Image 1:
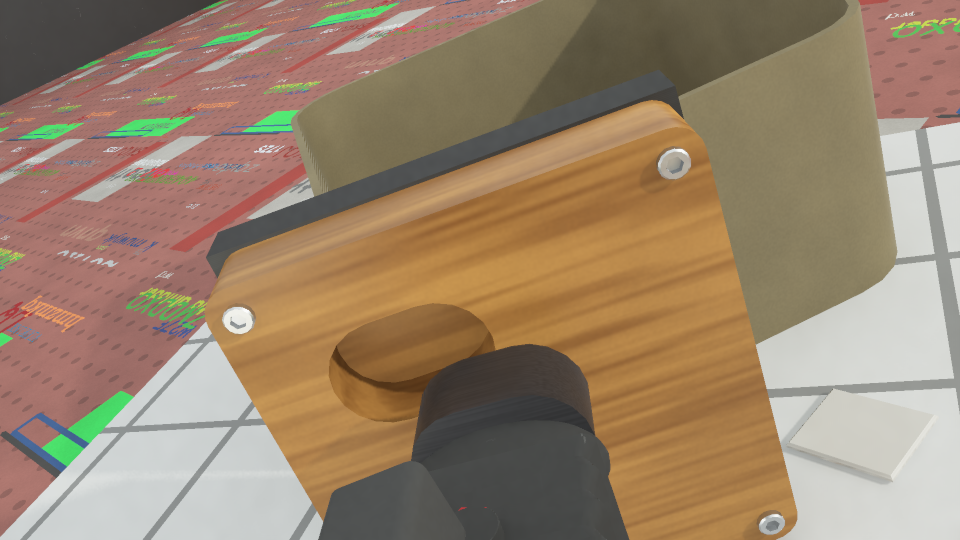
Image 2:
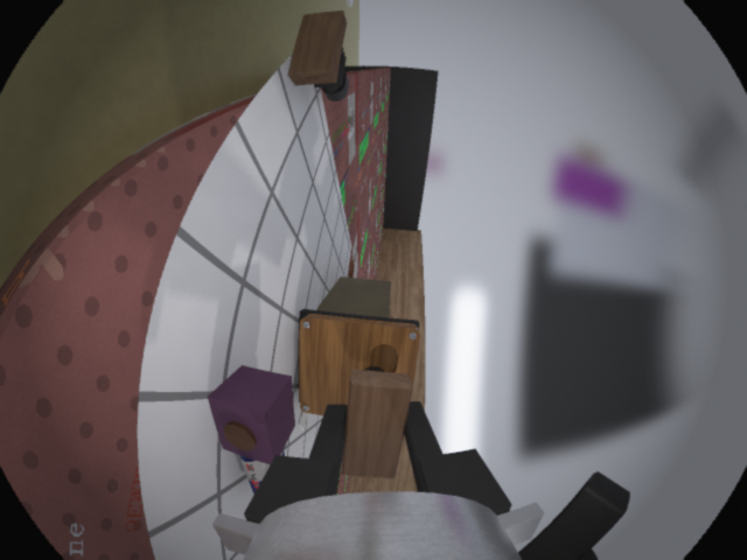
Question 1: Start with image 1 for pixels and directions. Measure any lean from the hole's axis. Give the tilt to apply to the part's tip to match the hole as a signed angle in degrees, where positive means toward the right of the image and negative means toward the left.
-6°
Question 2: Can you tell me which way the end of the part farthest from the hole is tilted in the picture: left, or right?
Left
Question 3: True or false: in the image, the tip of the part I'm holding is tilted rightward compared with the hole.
True
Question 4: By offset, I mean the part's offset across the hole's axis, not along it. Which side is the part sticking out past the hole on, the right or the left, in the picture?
right
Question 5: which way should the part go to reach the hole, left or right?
left
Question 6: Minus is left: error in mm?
14.5 mm
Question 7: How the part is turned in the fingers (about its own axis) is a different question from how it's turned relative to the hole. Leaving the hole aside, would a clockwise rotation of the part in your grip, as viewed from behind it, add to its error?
Yes
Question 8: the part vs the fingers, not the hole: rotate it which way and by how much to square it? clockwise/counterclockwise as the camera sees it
counterclockwise, 8°
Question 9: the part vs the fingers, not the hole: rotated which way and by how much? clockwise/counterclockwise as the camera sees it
clockwise, 8°
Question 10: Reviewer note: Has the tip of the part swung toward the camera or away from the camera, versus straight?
The tip has swung 2° away from the camera.
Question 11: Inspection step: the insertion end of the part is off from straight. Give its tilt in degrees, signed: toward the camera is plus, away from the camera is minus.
-2°
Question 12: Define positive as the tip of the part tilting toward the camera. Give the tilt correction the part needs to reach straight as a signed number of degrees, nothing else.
2
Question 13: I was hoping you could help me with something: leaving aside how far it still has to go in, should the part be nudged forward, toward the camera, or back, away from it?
forward
